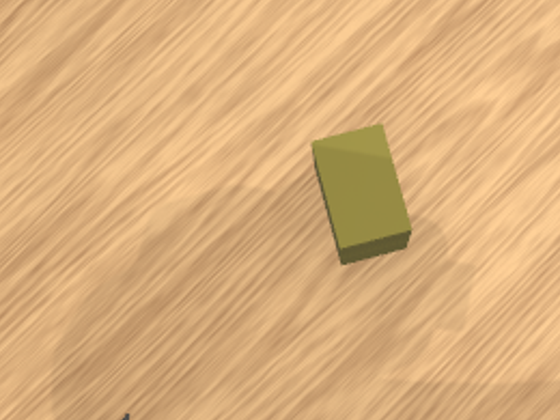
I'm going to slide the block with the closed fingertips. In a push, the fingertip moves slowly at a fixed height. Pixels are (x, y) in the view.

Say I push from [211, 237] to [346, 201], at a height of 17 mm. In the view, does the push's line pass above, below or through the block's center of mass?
Through it

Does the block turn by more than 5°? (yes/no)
no
